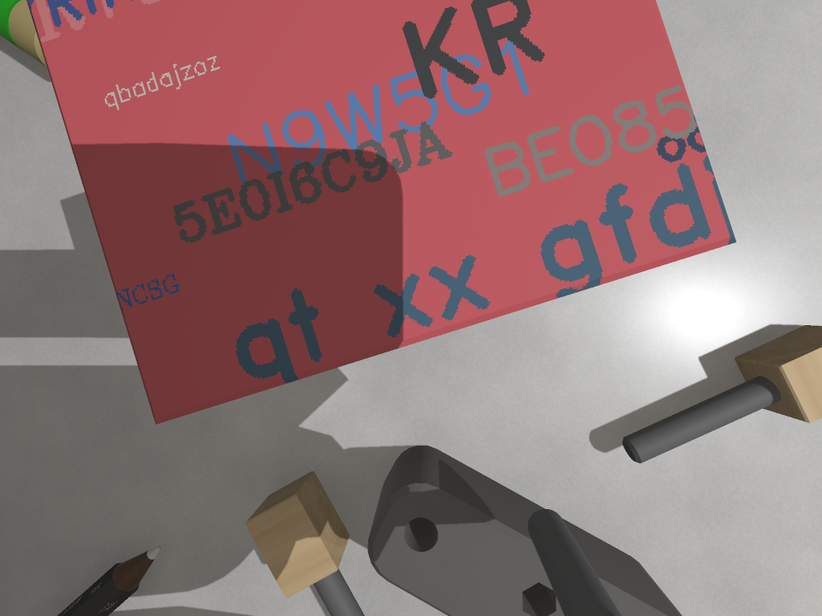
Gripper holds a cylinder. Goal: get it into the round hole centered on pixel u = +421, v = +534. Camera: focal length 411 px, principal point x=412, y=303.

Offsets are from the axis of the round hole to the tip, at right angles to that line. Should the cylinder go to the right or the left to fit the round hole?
It should go to the left.

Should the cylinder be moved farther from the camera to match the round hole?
Yes
